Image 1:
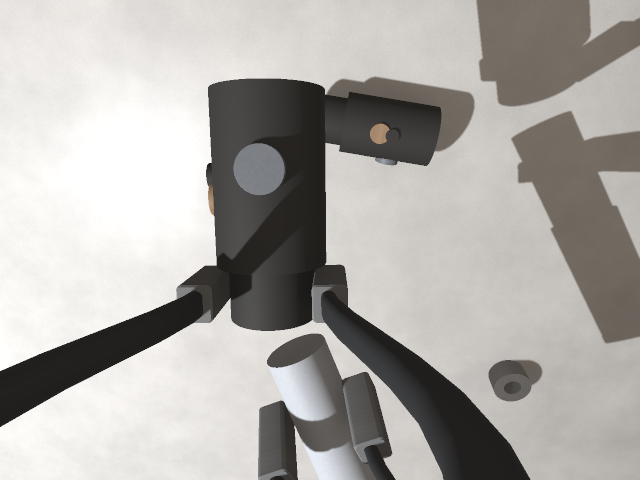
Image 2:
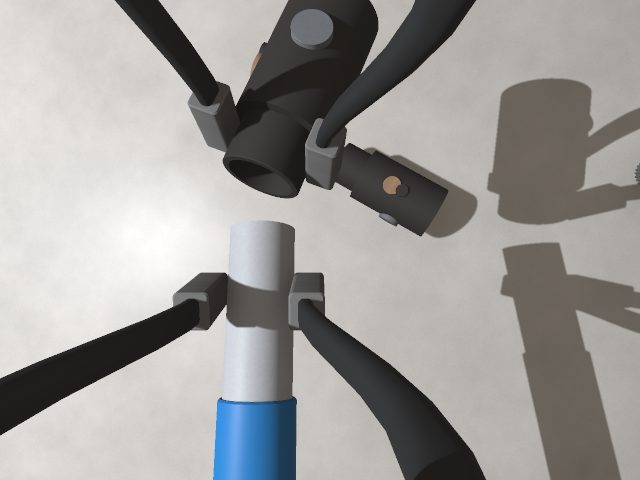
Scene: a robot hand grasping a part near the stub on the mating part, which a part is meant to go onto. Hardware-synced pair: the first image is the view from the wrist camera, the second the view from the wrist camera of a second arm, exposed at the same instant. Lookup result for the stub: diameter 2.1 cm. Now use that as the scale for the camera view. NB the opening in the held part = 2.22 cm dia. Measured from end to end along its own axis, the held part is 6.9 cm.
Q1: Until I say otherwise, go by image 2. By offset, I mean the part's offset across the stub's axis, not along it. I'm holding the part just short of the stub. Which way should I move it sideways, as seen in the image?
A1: Right.

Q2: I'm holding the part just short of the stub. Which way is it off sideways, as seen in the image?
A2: Left.

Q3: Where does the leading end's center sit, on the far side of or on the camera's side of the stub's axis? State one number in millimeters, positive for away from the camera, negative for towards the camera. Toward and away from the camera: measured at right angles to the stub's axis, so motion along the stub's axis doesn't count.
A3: -5.6

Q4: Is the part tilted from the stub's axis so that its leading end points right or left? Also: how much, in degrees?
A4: 21° left

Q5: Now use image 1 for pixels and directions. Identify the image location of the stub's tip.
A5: (295, 349)

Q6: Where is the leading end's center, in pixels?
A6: (273, 315)

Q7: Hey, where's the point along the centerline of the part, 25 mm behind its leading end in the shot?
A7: (271, 238)

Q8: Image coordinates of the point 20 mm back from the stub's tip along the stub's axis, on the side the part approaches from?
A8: (272, 296)

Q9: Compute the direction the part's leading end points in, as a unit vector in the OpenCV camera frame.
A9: [0.01, 0.99, 0.16]

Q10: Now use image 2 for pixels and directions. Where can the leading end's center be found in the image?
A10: (260, 178)

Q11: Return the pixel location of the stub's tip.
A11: (263, 229)

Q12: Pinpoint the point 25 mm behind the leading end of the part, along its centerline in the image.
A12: (289, 115)

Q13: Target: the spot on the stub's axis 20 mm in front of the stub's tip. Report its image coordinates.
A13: (264, 172)

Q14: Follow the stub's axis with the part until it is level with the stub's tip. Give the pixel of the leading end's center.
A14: (258, 224)

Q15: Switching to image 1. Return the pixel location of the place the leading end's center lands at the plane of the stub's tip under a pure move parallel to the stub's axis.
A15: (292, 358)

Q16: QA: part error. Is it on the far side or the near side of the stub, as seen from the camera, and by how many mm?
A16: Near side, 5.3 mm

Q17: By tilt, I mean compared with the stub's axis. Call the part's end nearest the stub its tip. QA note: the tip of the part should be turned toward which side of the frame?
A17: Right
